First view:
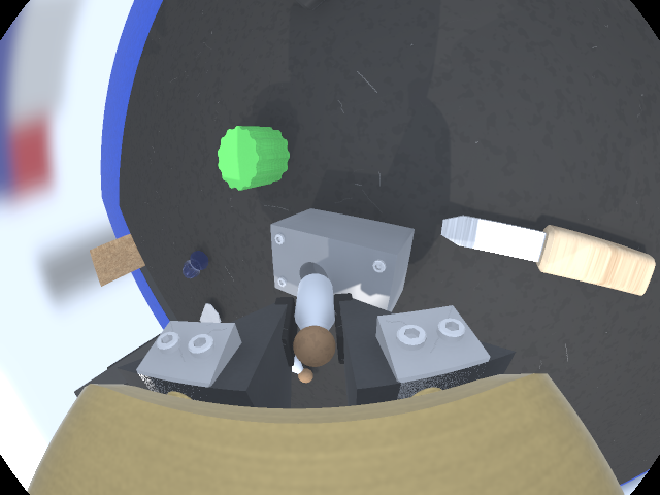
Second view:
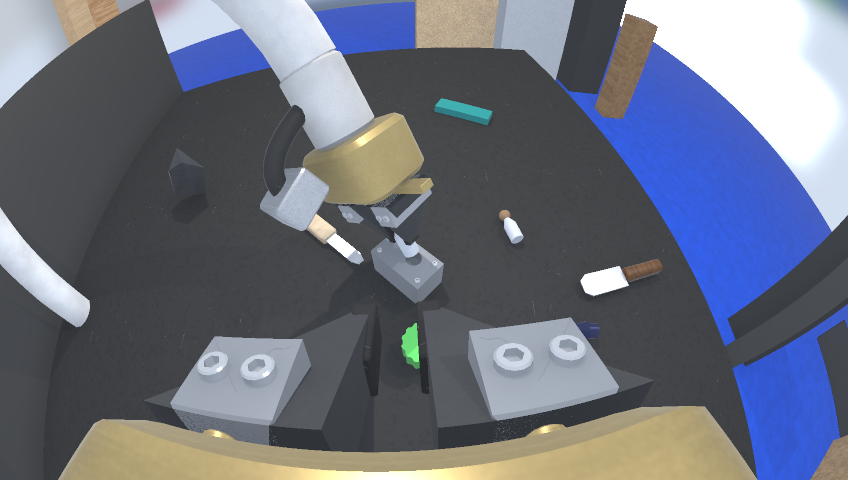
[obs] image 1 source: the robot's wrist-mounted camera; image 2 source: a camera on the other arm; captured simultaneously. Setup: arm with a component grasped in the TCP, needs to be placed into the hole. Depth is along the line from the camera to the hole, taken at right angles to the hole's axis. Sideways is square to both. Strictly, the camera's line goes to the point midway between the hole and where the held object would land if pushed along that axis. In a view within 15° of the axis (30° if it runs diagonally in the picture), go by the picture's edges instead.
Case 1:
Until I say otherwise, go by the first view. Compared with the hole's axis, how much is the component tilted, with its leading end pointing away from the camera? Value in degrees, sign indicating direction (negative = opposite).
23

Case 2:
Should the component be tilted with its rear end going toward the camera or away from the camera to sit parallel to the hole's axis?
away

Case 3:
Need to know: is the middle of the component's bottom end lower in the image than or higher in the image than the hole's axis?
lower

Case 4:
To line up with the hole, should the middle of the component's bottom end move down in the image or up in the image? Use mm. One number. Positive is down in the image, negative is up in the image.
-4

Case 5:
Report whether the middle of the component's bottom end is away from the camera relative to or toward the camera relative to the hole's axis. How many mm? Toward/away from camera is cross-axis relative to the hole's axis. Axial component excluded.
toward, 1 mm

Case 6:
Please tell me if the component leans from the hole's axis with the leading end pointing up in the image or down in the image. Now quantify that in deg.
up, 22°
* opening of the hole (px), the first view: (313, 277)
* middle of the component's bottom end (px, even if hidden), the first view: (315, 288)
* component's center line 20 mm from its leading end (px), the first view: (314, 319)
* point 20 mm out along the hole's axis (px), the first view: (283, 301)
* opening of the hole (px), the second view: (413, 258)
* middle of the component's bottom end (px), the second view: (411, 252)
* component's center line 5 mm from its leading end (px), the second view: (409, 247)
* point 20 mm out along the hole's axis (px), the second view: (413, 244)
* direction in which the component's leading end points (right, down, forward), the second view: [0.41, 0.76, 0.50]
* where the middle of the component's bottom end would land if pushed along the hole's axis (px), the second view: (412, 254)
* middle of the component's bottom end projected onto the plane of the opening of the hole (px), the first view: (320, 283)
